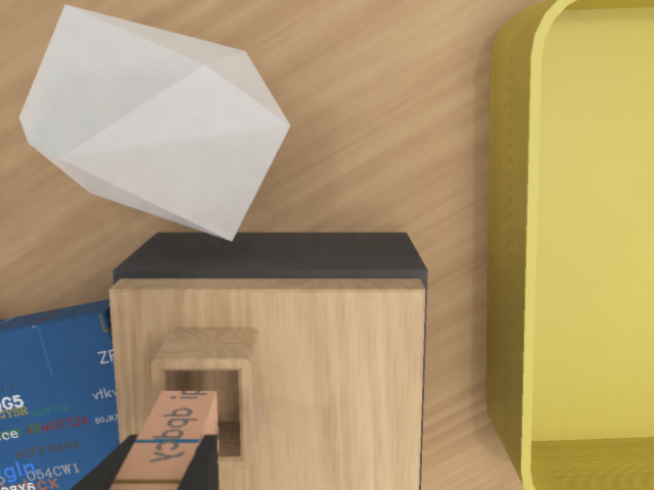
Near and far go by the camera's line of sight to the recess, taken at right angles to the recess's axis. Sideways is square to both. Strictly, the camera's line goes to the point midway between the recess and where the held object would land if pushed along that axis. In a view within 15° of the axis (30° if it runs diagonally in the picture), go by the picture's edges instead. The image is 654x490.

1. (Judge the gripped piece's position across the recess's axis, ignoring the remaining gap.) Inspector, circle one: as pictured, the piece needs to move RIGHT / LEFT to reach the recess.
Right
